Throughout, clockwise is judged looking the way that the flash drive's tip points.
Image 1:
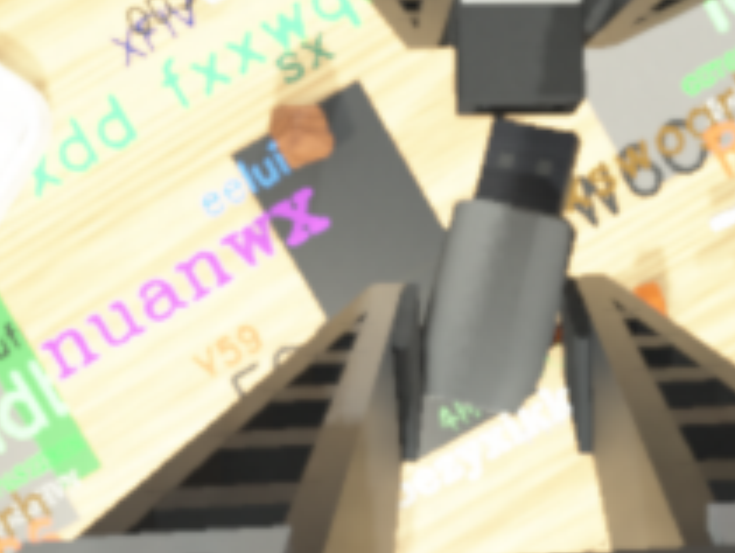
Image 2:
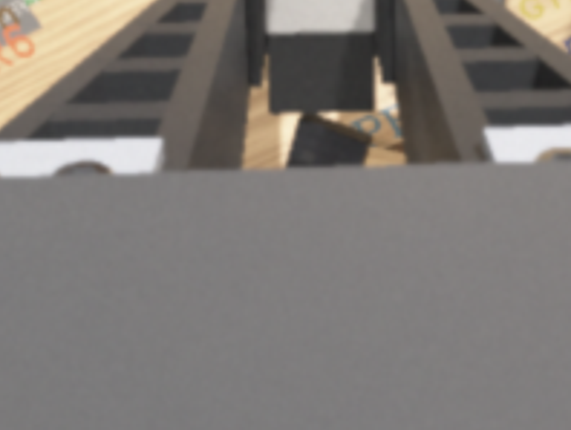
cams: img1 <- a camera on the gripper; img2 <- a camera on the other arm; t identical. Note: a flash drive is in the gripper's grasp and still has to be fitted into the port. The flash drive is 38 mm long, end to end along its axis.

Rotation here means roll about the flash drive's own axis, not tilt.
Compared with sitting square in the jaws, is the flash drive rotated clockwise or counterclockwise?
counterclockwise

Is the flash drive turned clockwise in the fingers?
no
